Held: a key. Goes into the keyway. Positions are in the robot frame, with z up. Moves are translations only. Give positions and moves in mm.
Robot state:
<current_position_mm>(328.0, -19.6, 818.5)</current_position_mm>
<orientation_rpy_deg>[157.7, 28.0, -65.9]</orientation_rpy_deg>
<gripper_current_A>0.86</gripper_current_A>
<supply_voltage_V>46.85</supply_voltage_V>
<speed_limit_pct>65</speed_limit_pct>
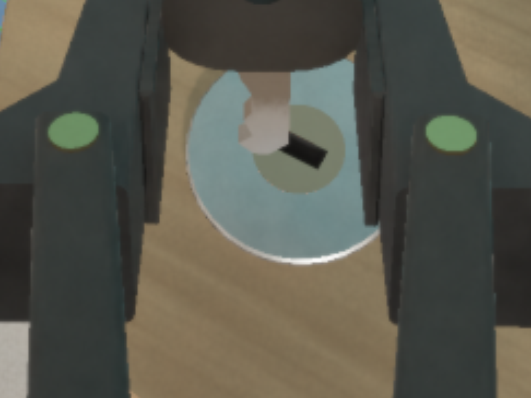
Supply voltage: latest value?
46.85 V

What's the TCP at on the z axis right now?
818.5
